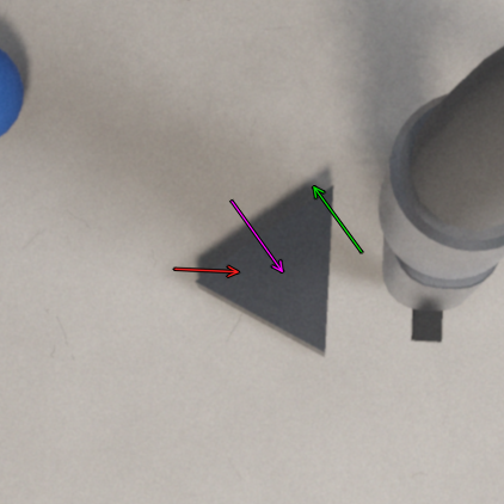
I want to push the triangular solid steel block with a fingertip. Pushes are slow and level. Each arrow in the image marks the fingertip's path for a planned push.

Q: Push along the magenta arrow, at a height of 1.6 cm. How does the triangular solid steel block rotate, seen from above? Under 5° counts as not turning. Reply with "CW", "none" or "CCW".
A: none
